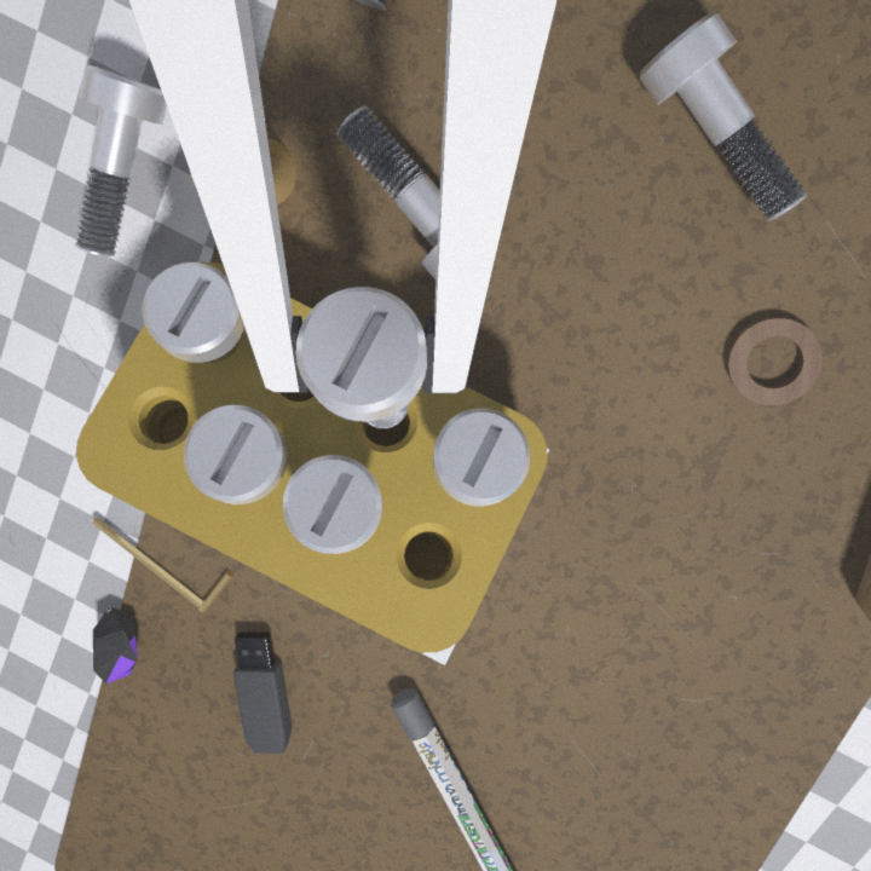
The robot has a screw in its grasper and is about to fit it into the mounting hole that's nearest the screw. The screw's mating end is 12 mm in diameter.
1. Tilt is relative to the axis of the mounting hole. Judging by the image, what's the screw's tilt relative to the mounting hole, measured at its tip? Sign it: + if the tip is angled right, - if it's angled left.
3°
